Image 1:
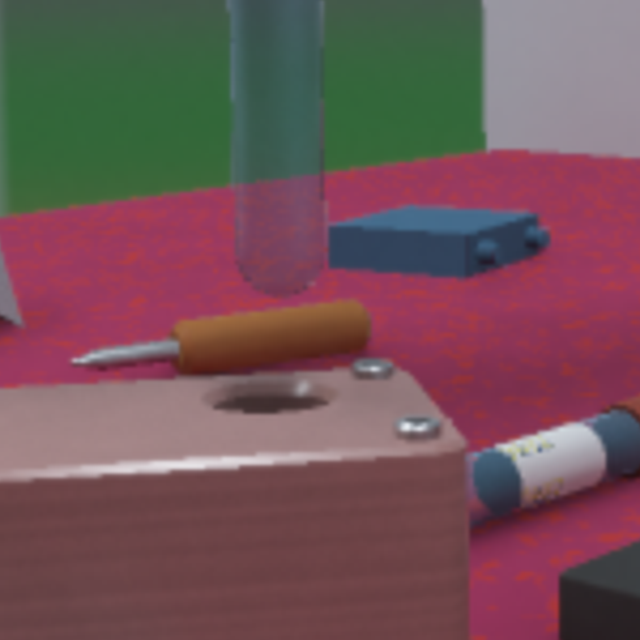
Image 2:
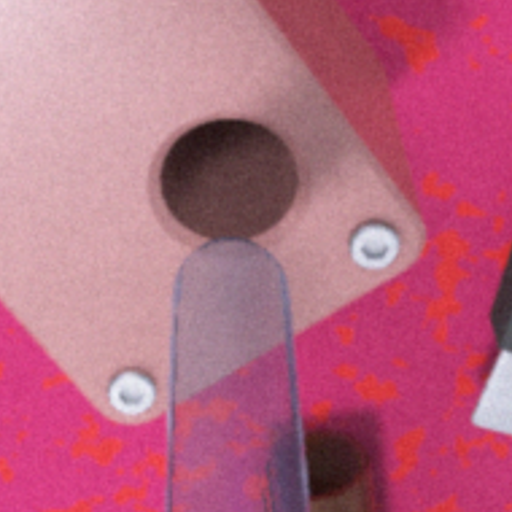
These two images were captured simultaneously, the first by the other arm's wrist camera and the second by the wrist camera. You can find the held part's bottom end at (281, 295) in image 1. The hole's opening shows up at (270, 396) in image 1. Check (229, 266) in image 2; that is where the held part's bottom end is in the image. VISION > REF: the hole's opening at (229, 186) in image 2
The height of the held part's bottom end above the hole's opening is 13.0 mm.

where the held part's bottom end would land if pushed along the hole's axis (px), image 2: (228, 203)
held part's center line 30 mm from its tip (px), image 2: (235, 455)
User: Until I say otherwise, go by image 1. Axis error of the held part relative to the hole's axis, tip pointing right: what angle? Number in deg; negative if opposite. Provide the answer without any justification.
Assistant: 0
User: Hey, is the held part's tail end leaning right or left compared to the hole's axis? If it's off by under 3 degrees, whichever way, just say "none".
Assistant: none
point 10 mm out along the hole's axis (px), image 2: (230, 233)
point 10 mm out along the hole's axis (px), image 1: (268, 317)
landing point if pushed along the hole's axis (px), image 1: (284, 398)
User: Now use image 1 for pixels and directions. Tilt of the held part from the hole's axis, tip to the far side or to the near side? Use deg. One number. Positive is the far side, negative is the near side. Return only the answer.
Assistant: 0
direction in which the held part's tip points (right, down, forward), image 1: [0.02, 1.00, 0.05]
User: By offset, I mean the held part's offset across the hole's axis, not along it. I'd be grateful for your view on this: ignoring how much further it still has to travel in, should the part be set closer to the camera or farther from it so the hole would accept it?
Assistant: farther
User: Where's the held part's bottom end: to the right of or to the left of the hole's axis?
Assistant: right
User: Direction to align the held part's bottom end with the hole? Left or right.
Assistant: left
